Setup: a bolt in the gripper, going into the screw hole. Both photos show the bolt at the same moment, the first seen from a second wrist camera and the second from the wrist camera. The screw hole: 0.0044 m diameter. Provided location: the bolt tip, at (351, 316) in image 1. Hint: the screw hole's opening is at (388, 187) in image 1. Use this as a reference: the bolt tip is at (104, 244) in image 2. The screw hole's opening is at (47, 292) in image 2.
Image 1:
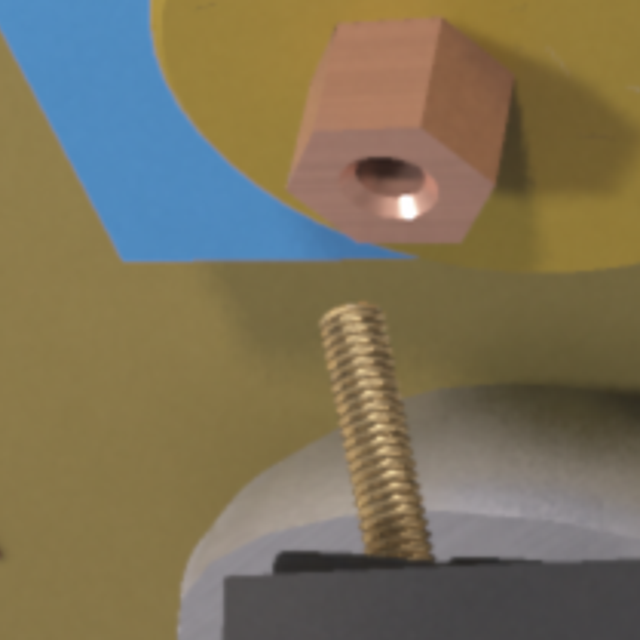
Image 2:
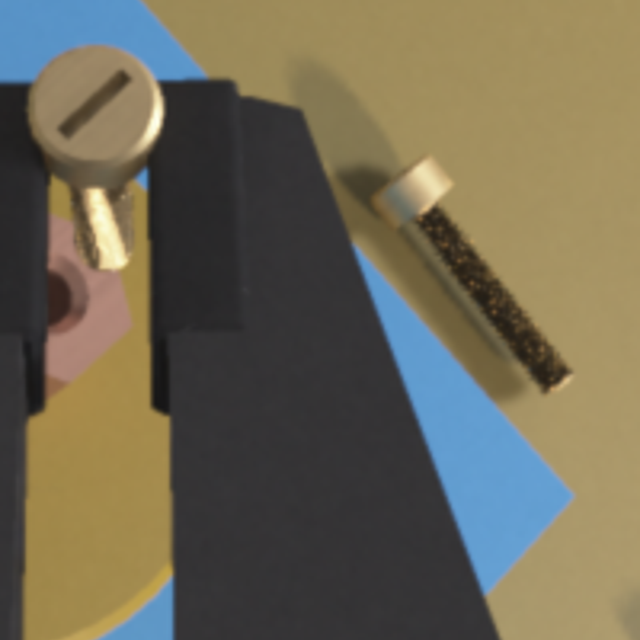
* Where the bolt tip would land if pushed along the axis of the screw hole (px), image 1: (378, 187)
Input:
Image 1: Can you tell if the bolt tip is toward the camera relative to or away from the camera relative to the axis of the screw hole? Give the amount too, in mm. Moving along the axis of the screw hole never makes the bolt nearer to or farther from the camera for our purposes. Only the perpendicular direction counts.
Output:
0 mm
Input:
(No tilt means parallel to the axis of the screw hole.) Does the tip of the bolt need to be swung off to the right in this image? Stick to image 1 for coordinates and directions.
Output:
Yes.
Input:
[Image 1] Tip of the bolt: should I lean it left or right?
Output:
Right.
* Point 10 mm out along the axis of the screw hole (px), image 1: (361, 319)
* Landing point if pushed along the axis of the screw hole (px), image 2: (53, 287)
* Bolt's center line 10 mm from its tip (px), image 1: (382, 472)
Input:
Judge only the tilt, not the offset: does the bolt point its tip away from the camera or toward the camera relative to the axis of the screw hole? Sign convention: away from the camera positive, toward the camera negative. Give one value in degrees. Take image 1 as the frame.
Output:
-8
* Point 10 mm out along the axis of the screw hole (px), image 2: (99, 248)
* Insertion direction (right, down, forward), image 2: [-0.36, 0.32, 0.88]
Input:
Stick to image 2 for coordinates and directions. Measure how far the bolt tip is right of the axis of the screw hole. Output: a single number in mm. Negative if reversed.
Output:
0
